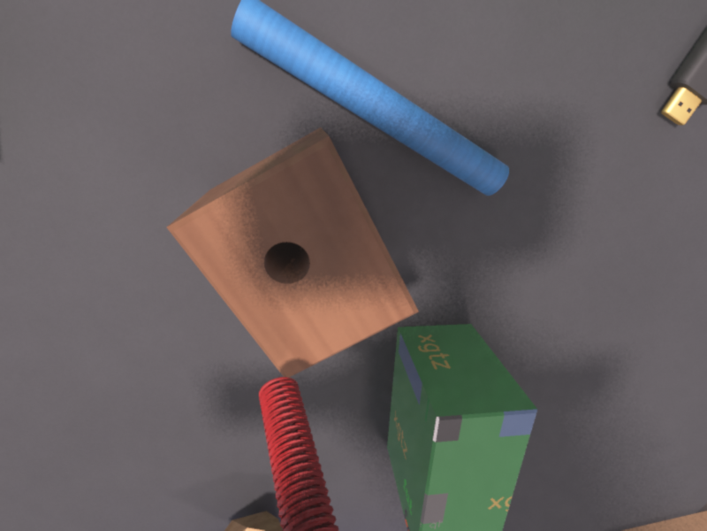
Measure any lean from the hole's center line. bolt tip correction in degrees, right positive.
14

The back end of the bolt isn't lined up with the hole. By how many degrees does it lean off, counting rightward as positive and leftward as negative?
+14°

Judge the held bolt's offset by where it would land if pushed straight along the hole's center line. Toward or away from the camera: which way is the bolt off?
Away from the camera

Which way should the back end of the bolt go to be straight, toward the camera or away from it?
Toward the camera, by 10°.

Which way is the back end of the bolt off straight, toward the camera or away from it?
Away from the camera, by 10°.
